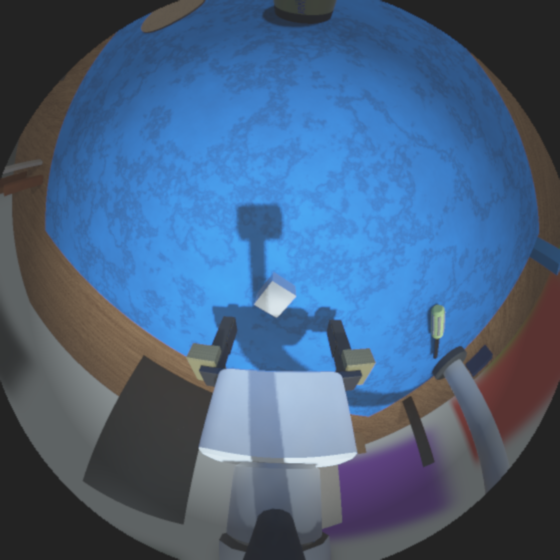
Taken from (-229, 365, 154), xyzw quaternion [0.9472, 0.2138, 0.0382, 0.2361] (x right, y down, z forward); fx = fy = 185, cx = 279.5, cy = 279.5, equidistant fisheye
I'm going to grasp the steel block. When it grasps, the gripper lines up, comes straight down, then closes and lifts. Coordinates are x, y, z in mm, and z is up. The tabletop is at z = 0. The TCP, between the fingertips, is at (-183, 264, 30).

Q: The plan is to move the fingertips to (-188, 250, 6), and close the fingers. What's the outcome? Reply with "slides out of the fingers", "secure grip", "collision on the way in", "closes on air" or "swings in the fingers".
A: closes on air

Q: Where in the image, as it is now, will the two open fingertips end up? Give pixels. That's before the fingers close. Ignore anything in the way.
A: (233, 315) and (312, 318)

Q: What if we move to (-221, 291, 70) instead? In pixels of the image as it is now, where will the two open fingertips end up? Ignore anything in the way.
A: (183, 313) and (312, 321)

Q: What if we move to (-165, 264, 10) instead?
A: (257, 317) and (338, 318)

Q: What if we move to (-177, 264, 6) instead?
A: (247, 310) and (328, 312)
